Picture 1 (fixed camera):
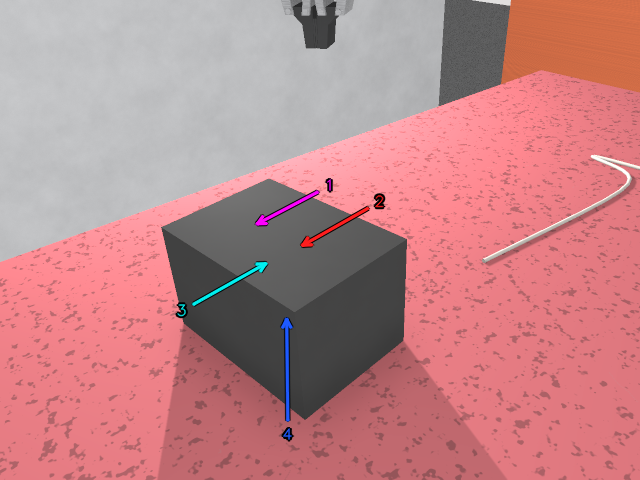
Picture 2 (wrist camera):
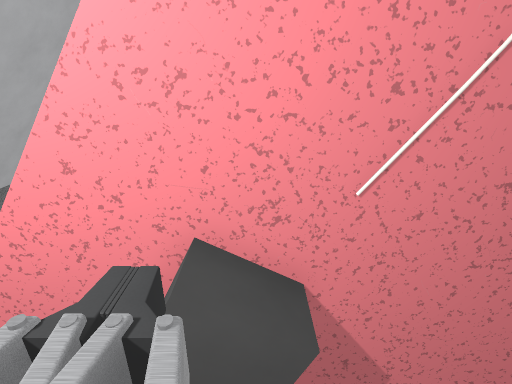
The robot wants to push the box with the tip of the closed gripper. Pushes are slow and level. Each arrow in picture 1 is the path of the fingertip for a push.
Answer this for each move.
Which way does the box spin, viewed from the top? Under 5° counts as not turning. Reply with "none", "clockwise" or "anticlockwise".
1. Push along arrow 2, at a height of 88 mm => clockwise
